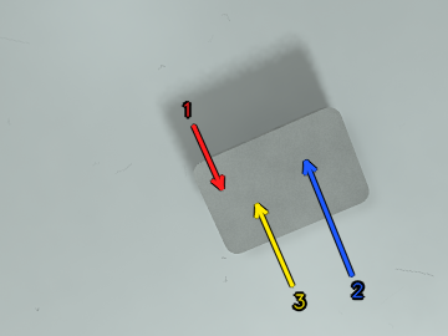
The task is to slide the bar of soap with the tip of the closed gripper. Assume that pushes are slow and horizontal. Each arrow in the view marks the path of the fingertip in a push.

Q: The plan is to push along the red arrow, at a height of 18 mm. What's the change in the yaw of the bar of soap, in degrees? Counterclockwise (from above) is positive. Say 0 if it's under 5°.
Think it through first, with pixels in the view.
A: The push goes from [193, 126] to [221, 187].
In the view, it goes mostly down.
The center of mass is at [280, 180].
The push's line passes left of the center of mass.
Pushing down, left of the center of mass, turns it counterclockwise.
Answer: 22
